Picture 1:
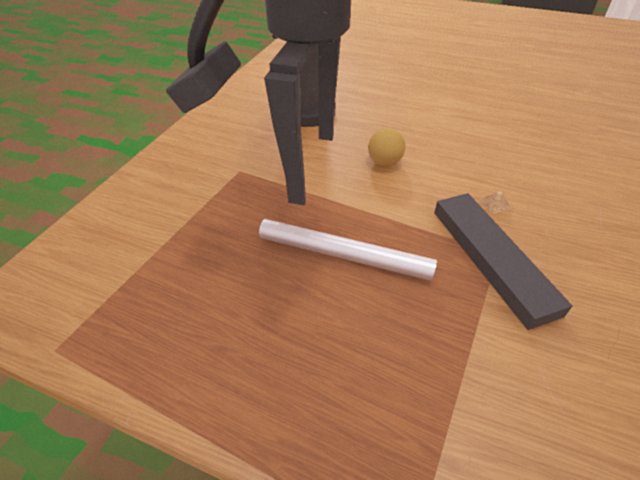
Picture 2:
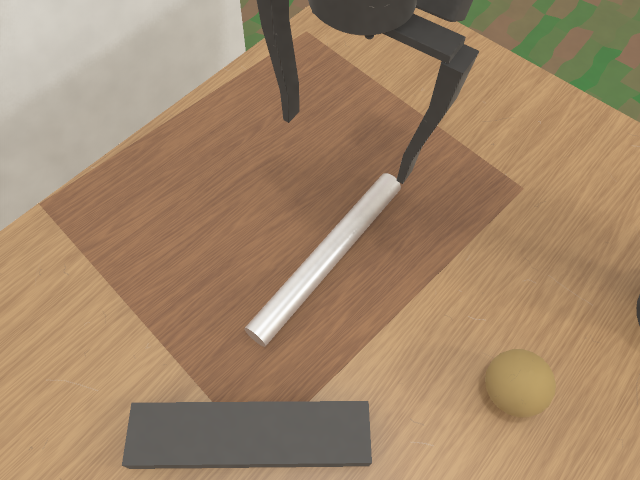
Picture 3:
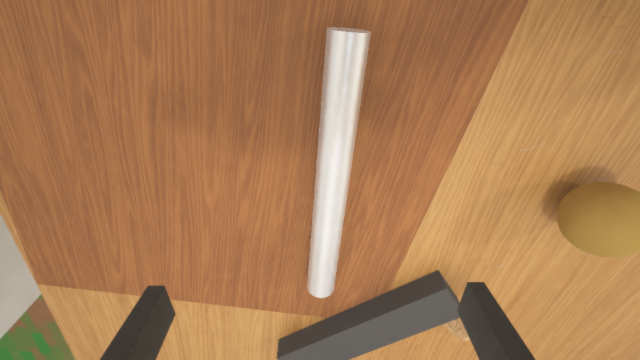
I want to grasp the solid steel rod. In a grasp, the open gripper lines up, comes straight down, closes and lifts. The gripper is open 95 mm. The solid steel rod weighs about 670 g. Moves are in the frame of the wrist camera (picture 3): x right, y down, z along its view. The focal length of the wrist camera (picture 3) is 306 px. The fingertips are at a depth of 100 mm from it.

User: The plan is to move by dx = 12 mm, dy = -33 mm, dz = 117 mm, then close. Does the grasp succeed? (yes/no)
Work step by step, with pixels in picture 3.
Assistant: Open fingertips: (268, 189) and (402, 188)
Their height above the table: 9 mm
Way in: clear.
The fingers overlap it by 14 mm from their tips.
Width at the pads: 23 mm
Once gripped, the pads press on it head-on.
Weight: about 670 g
Center of mass: (331, 189), 1 mm horizontally from the middle of where it's gripped
The pads can hold that.
Answer: yes

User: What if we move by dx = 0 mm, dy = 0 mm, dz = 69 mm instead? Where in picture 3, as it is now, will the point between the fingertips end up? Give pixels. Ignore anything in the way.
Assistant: (318, 250)

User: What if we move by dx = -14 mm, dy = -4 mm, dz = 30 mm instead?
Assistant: (284, 261)

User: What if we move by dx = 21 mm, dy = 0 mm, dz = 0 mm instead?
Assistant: (381, 298)

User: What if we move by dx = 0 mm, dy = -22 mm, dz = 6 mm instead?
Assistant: (317, 228)

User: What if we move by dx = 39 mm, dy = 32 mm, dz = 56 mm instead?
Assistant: (394, 320)

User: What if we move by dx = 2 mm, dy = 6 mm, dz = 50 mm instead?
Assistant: (321, 270)

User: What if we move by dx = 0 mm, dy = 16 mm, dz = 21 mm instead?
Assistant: (317, 318)

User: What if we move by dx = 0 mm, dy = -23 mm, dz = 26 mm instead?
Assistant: (317, 219)
